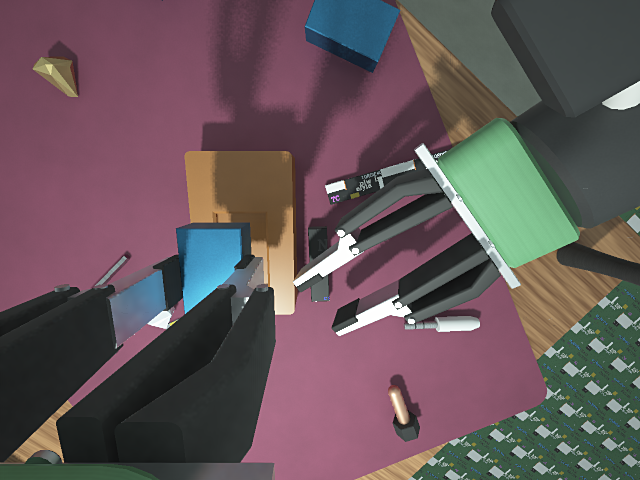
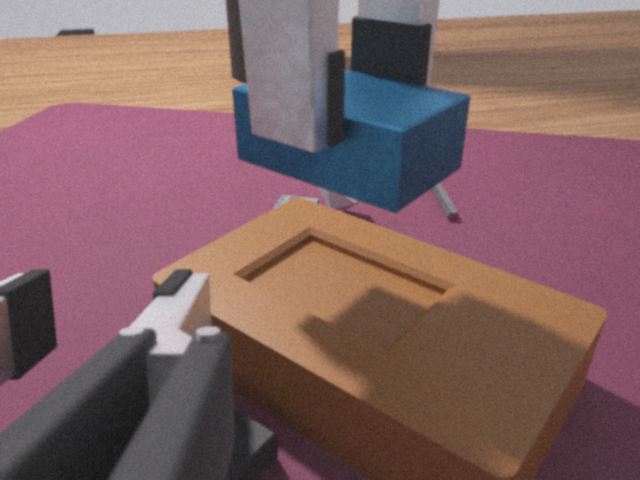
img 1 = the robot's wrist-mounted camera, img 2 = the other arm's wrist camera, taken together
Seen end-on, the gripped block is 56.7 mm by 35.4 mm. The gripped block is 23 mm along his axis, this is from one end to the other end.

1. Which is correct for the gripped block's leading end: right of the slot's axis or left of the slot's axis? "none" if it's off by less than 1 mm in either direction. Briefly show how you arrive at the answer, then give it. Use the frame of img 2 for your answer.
Leading end at [347, 165], slot at [342, 279]
Gap along the axis ≈ 41.9 mm
Pushed straight in, it lands at [344, 280]
Its miss has a component of 1.8 px right
Scale that way ≈ 2.96 px/mm
Offset = 1.8 / 2.96 = 0.6 mm
Answer: none
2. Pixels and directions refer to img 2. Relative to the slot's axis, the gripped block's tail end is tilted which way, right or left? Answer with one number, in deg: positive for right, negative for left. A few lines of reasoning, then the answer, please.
Leading end at [347, 165]
20 mm back along its center line: [348, 99]
If it were straight, that would be at [348, 99]
The difference has a component of 0.1 px left
At about 3.56 px/mm, that's 0.1 / 3.56 = 0.0 mm
Its tail end leans asin(0.0 / 20) = 0° that way
Answer: 0
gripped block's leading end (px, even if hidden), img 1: [224, 266]
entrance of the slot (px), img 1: [242, 251]
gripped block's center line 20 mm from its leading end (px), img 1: [213, 276]
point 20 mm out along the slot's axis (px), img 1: [234, 258]
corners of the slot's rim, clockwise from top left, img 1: [215, 213], [264, 213], [267, 287], [220, 287]
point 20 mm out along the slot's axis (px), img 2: [343, 228]
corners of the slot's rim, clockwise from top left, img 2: [240, 273], [310, 230], [448, 285], [386, 345]
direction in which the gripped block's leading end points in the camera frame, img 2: [0.00, 0.86, 0.52]
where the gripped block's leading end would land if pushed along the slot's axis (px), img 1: [242, 250]
